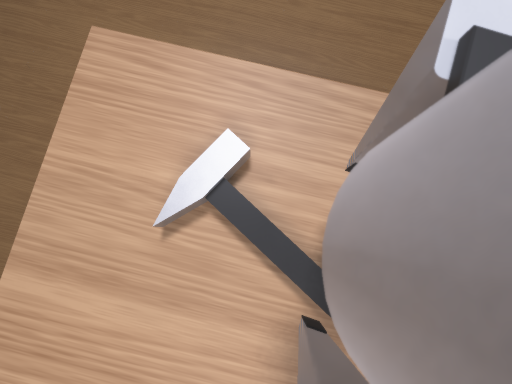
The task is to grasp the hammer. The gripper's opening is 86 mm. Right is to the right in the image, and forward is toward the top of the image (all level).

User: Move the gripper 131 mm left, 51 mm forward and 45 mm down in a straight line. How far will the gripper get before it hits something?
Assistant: All the way
